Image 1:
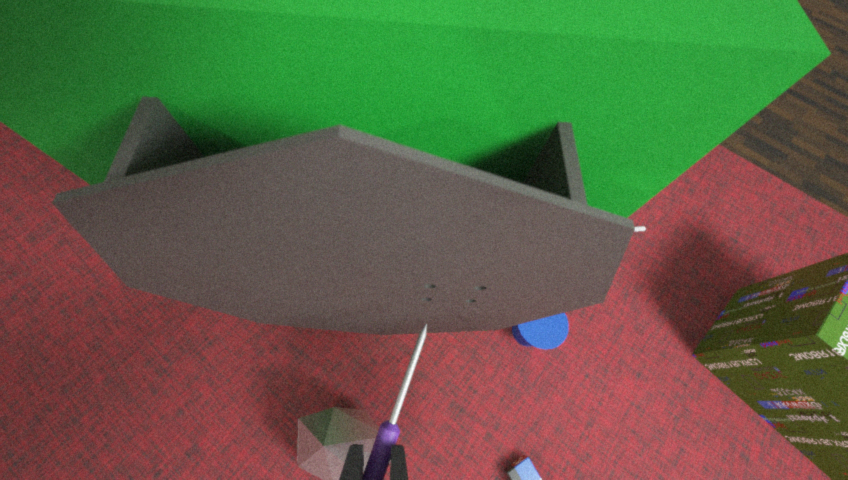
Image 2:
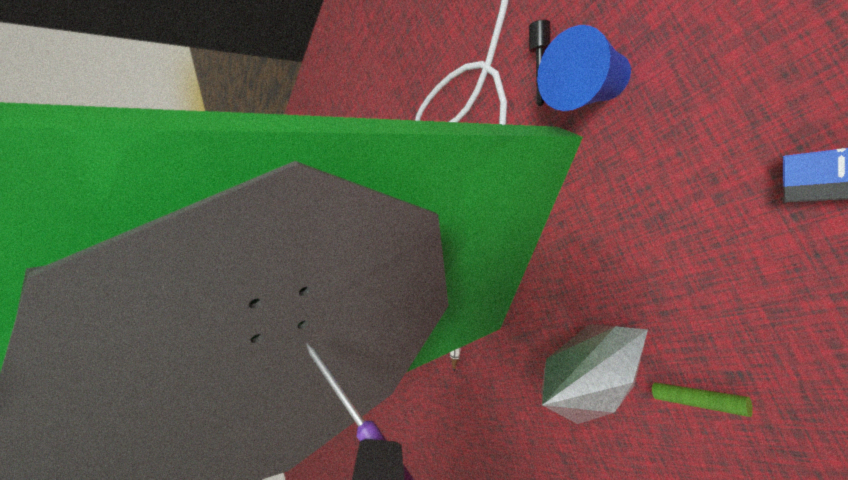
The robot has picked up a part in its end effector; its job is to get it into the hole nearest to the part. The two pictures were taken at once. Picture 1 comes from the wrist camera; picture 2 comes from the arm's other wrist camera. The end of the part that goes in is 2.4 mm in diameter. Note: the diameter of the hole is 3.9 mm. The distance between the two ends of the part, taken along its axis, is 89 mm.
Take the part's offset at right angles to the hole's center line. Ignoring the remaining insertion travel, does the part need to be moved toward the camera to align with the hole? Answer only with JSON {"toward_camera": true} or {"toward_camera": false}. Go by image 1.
{"toward_camera": false}
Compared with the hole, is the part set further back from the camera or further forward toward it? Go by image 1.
Further forward
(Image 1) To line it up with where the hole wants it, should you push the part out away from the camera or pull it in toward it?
Push out
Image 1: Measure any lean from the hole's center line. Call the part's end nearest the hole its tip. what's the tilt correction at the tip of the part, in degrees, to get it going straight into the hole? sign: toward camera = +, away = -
-12°
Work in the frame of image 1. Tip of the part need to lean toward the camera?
No
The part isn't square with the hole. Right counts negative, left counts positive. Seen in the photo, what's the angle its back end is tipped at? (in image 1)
19°
